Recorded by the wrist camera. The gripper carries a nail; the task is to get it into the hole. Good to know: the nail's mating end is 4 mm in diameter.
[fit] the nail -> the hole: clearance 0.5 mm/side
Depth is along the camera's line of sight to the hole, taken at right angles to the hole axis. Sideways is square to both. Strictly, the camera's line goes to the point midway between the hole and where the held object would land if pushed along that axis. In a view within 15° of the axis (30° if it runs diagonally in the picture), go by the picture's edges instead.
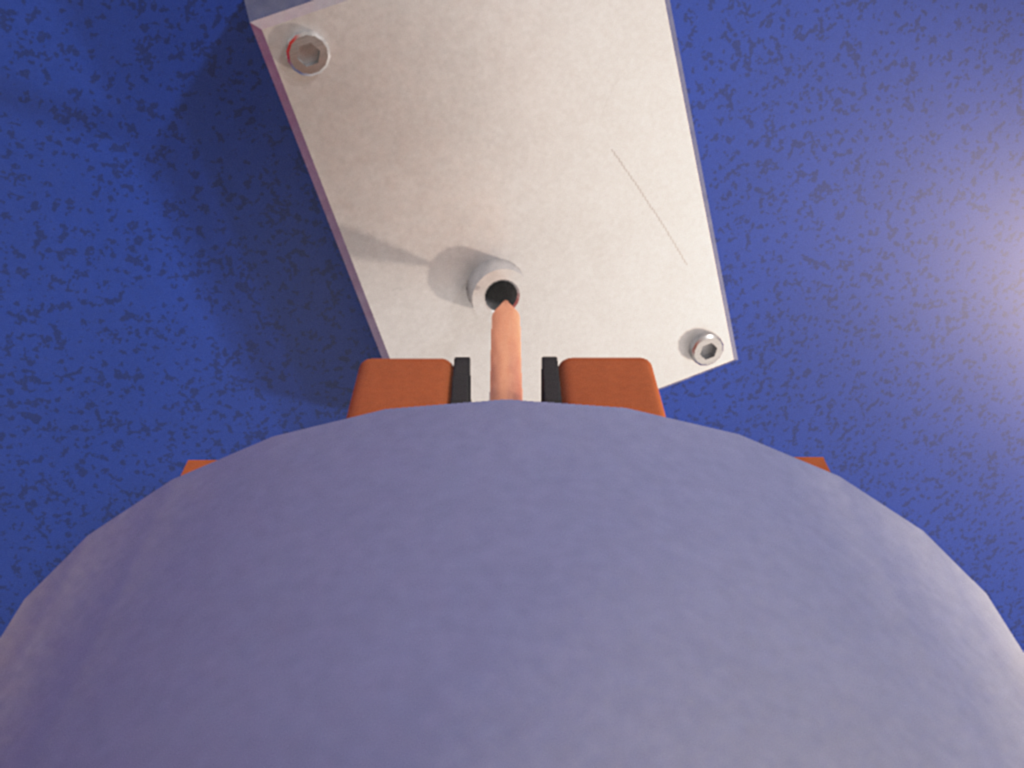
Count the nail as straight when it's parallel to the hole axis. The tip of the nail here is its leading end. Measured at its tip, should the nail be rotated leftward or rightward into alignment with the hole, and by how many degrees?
Leftward, 12°
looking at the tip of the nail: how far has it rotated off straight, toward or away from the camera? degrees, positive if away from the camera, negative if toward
+8°
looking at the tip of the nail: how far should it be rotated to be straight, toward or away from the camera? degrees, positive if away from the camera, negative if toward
-8°
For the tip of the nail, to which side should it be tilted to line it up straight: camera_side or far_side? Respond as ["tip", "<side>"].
["tip", "camera_side"]
